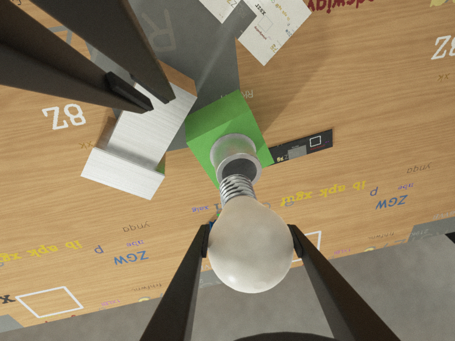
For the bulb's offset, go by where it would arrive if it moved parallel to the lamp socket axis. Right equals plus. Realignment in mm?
6.0 mm

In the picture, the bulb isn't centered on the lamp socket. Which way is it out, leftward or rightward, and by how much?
Leftward, 6.0 mm

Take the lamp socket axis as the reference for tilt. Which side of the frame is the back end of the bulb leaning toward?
Left

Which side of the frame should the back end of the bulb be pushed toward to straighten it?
Right

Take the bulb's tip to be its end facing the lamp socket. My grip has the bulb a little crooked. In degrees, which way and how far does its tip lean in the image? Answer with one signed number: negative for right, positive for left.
-2°

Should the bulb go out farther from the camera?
No

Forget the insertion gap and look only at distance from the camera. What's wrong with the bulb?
Too far from the camera.
